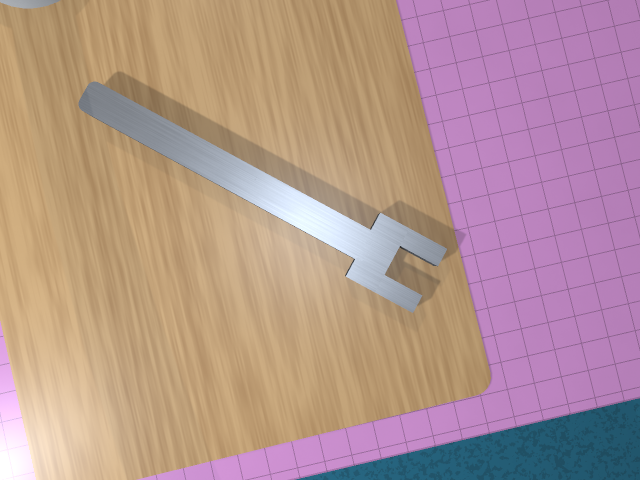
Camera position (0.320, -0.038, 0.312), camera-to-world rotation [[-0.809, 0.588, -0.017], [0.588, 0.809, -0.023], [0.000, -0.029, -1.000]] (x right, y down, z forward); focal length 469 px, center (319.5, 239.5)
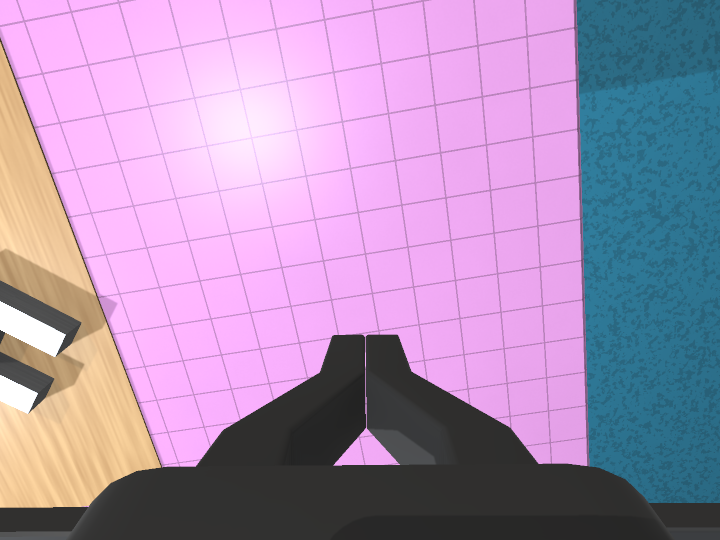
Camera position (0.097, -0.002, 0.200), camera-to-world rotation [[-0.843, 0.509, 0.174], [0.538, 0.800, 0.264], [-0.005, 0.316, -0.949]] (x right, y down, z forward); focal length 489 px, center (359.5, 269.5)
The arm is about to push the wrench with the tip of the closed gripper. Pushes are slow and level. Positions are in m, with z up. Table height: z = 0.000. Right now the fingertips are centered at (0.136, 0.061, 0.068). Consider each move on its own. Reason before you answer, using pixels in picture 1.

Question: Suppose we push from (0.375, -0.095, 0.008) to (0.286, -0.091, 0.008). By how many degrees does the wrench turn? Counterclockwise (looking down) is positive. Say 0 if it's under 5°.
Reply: Center of mass: (272, 196)
Path: (200, 231) to (314, 156)
Looking along the push, its line passes 0.006 m left of the center of mass.
Pushing on the left turns it clockwise.
Answer: -23

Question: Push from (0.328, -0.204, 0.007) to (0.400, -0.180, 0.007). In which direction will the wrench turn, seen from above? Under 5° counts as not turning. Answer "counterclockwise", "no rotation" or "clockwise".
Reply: Center of mass: (272, 196)
Path: (161, 55) to (93, 149)
Looking along the push, its line passes 0.114 m right of the center of mass.
Pushing on the right turns it counterclockwise.
Answer: counterclockwise
